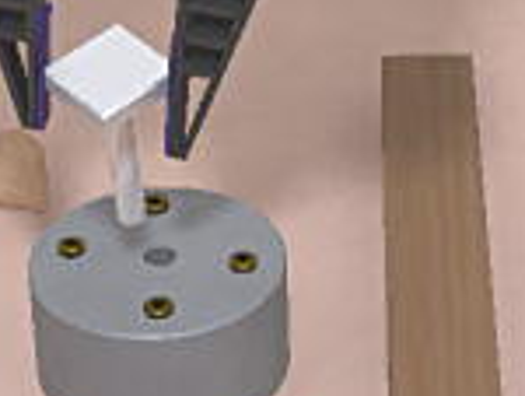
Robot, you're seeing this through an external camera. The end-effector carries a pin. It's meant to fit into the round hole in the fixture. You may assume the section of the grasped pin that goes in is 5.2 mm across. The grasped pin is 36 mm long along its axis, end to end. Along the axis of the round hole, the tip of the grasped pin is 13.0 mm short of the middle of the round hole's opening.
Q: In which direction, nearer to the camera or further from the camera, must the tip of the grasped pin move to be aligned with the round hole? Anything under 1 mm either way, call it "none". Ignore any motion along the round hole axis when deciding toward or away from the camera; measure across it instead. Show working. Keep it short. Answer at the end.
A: Tip at (131, 214), round hole at (160, 256)
Gap along the axis ≈ 13.0 mm
Pushed straight in, it lands at (135, 273)
Its miss has a component of 15.1 px nearer to the camera
Scale that way ≈ 3.15 px/mm
Offset = 15.1 / 3.15 = 4.8 mm
Answer: Further
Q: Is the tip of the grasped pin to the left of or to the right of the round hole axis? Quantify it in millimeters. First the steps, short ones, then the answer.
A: Tip at (131, 214), round hole at (160, 256)
Gap along the axis ≈ 13.0 mm
Pushed straight in, it lands at (135, 273)
Its miss has a component of 26.1 px to the left
Scale that way ≈ 5.4 px/mm
Offset = 26.1 / 5.4 = 4.8 mm
Answer: 4.8 mm left
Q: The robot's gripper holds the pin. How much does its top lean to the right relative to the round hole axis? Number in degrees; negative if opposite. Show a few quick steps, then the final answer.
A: Tip at (131, 214)
30 mm back along its center line: (114, 94)
If it were straight, that would be at (121, 73)
The difference has a component of 8.6 px to the left
At about 5.72 px/mm, that's 8.6 / 5.72 = 1.5 mm
Its top leans asin(1.5 / 30) = 3° that way, so its tip points to the right
Answer: -3
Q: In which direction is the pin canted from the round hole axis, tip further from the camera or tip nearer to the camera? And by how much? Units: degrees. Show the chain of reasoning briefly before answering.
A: If it were straight, the pin would be seen about 56° from end-on
It's seen about 45° from end-on
Its top leans 56 - 45 = 11° nearer to the camera, so its tip points further from the camera
Answer: 11° further
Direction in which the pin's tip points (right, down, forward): [0.06, 0.76, 0.64]
